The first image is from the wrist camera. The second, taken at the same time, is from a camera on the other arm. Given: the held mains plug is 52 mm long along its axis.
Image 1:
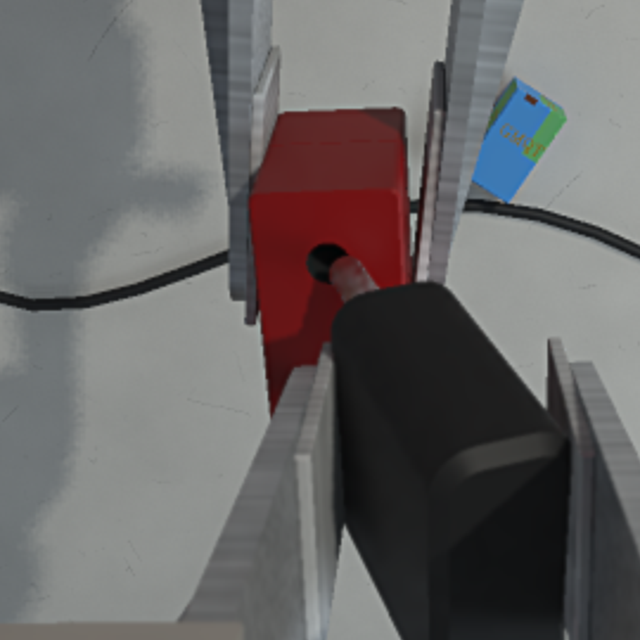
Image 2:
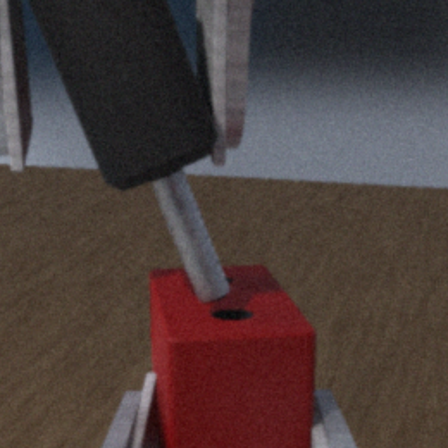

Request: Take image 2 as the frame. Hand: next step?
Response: Tilt the held mains plug's tail end 21 deg right and 2 deg towards the camera, pivoting on its tip. Shift the held mains plug 0.0019 m right. Then guide it straight in.

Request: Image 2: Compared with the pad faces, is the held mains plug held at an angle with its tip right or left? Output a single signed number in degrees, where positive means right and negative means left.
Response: 20

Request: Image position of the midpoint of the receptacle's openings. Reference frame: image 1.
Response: (333,330)

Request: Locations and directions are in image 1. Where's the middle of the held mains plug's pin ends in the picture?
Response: (347,335)

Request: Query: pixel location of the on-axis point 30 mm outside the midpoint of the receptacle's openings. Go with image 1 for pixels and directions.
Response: (315,451)

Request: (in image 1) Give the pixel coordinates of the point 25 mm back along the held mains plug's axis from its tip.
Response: (413,441)

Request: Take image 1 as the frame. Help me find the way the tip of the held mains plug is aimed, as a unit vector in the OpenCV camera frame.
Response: [-0.30, -0.52, 0.79]

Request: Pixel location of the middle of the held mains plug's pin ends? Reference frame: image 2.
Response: (209,286)

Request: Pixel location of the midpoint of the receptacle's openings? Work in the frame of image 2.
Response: (223,296)

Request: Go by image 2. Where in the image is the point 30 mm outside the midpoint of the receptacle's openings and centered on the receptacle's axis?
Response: (221,74)

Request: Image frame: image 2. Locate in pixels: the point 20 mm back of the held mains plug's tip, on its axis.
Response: (155,152)

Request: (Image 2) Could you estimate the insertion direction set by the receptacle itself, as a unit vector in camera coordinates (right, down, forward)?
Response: [0.02, 0.93, 0.38]

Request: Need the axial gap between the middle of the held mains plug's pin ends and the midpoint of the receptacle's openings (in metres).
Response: 0.0015

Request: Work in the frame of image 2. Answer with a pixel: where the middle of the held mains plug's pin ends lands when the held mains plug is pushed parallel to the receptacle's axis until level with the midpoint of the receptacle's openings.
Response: (209,297)

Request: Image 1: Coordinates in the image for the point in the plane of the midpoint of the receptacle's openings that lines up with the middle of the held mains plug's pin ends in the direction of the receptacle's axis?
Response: (348,330)

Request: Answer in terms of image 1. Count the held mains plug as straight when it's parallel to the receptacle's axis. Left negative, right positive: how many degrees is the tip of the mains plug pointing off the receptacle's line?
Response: -21°

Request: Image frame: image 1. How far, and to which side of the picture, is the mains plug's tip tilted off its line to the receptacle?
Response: 21° to the left
